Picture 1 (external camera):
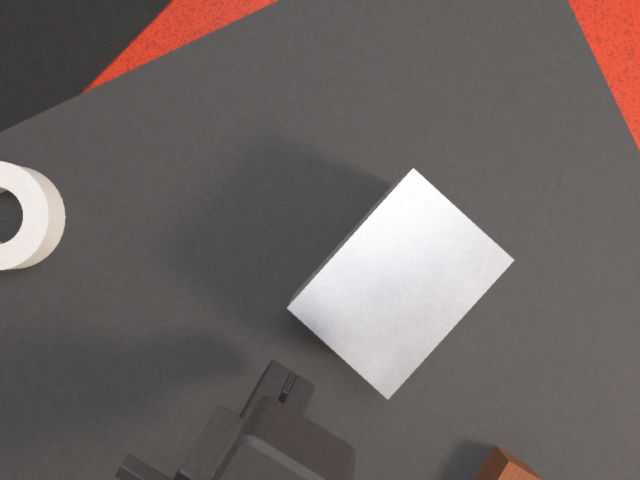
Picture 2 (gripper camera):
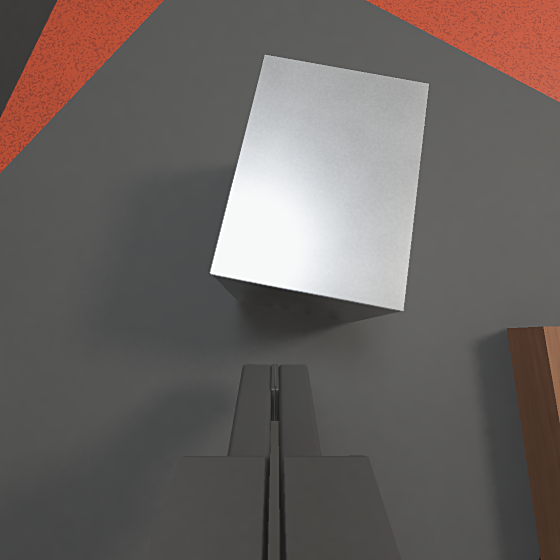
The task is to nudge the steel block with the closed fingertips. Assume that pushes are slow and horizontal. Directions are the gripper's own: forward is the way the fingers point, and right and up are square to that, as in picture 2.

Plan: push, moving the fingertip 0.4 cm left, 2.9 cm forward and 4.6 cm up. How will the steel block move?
It slides, and turns clockwise by about 10° (seen from above).
